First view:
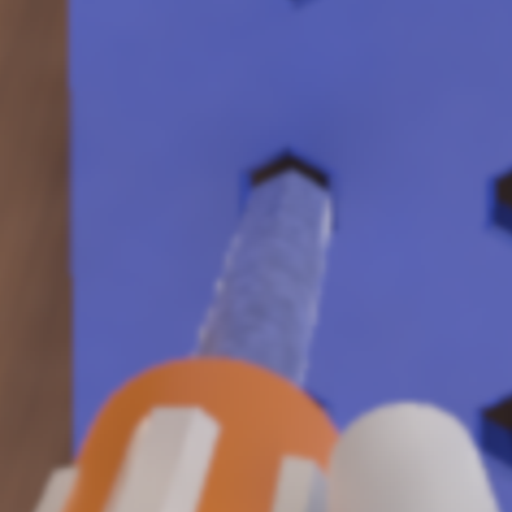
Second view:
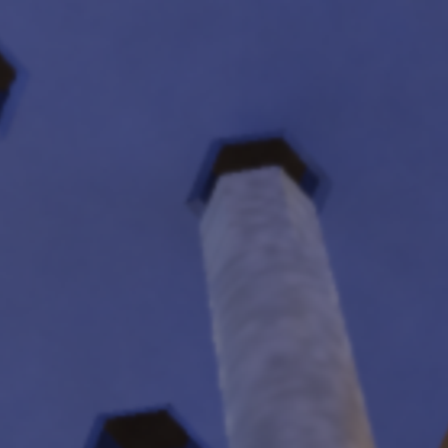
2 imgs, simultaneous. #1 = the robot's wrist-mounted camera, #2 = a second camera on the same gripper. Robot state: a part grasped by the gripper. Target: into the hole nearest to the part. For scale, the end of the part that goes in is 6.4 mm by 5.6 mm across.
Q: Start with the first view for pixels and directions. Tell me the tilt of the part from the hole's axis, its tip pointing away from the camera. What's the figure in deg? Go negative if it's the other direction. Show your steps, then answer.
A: If it were straight, the part would be seen about 22° from end-on
It's seen about 21° from end-on
Its back end leans 22 - 21 = 1° nearer to the camera, so its tip points further from the camera
So: +1
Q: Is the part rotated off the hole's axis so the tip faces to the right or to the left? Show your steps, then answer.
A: Tip at (290, 211)
30 mm back along its center line: (239, 398)
If it were straight, that would be at (292, 412)
The difference has a component of 52.8 px to the left
At about 18.03 px/mm, that's 52.8 / 18.03 = 2.9 mm
Its back end leans asin(2.9 / 30) = 6° that way, so its tip points to the right
So: right
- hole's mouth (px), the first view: (289, 200)
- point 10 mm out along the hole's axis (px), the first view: (289, 254)
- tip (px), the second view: (256, 212)
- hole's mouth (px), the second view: (259, 193)
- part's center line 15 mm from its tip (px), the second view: (281, 341)
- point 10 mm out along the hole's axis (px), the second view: (259, 263)
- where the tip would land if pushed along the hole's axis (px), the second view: (256, 195)
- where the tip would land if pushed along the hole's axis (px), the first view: (290, 197)
